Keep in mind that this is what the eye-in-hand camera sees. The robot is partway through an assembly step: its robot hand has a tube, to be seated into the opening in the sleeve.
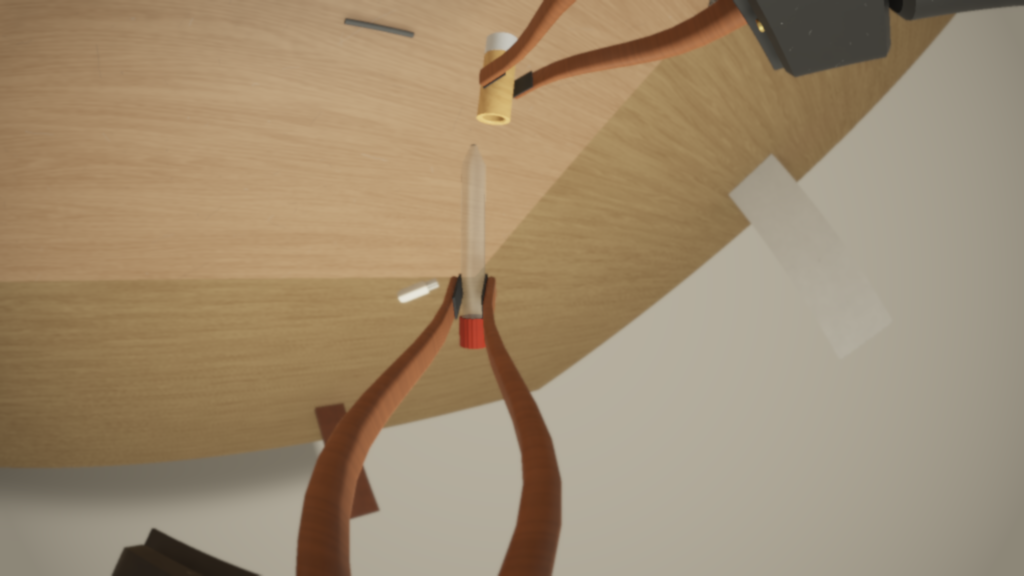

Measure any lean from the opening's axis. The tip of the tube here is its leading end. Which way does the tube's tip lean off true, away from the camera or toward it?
Toward
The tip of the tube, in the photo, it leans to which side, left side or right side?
left
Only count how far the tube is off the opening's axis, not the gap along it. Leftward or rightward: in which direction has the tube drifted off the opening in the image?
Leftward
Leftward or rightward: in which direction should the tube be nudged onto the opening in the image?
Rightward
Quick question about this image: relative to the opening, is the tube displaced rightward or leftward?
It's displaced leftward.
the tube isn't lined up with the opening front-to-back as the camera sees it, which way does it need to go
back, away from the camera
